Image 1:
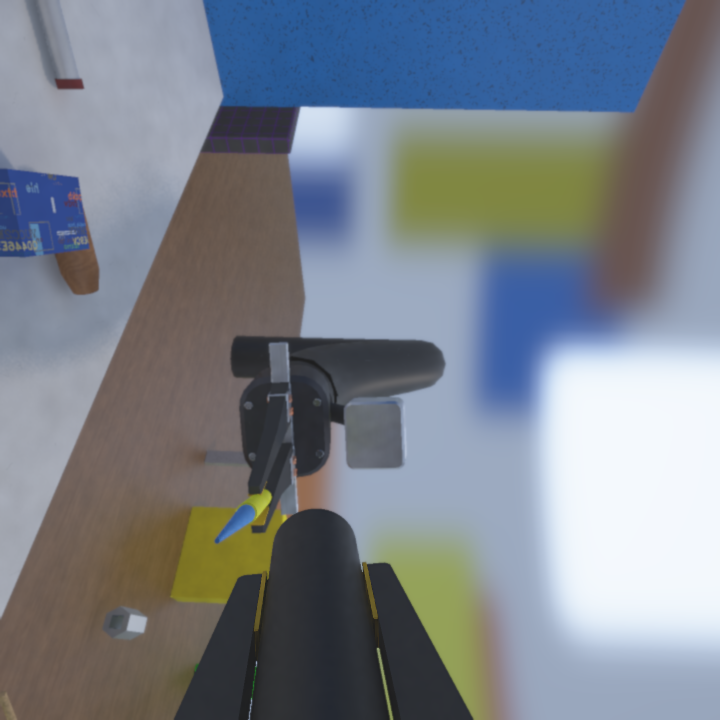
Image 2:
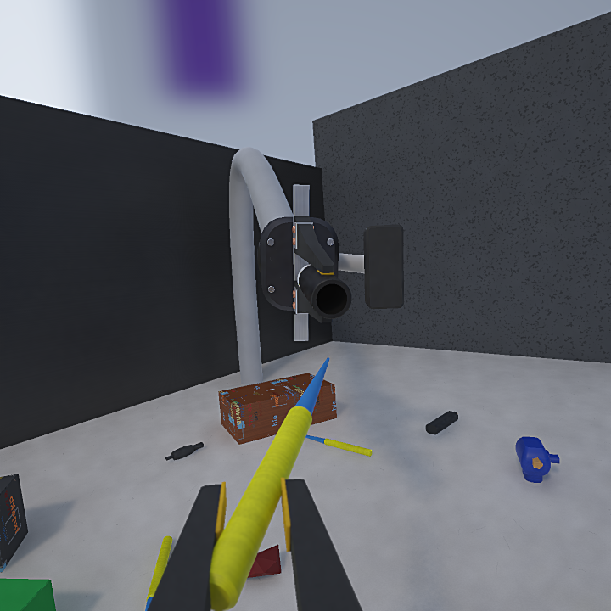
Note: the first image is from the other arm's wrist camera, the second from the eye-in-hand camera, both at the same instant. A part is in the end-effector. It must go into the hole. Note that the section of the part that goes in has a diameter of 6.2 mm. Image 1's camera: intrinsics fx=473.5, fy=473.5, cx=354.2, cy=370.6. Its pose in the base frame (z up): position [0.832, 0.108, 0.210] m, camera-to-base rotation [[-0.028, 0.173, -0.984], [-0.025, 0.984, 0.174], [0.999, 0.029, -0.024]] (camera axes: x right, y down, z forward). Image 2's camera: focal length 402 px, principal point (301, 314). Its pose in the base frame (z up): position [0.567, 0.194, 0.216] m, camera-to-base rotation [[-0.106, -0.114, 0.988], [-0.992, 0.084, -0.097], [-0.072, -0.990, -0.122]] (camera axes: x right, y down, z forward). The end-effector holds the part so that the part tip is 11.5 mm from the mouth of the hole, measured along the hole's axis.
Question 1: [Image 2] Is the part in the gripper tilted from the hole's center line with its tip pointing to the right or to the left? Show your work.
Tip at (328, 358)
50 mm back along its center line: (300, 415)
If it were straight, that would be at (358, 416)
The difference has a component of 55.6 px to the left
At about 3.28 px/mm, that's 55.6 / 3.28 = 17.0 mm
Its back end leans asin(17.0 / 50) = 20° that way, so its tip points to the right
Final answer: Right

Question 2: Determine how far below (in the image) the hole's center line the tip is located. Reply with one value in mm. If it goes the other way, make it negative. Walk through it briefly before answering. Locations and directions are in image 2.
Tip at (328, 358), hole at (331, 299)
Gap along the axis ≈ 11.5 mm
Pushed straight in, it lands at (323, 350)
Its miss has a component of 50.4 px toward the bottom of the picture
Scale that way ≈ 2.19 px/mm
Offset = 50.4 / 2.19 = 23.0 mm
Final answer: +23.0

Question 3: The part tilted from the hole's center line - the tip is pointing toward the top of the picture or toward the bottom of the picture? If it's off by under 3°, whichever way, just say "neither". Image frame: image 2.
neither
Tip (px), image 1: (216, 541)
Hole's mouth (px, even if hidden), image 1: (314, 546)
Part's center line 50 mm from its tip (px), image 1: (245, 514)
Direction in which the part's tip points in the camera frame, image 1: [0.09, -0.17, -0.98]
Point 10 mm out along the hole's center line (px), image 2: (336, 304)
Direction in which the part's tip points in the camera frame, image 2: [0.23, -0.24, 0.94]
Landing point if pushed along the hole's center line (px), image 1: (206, 569)
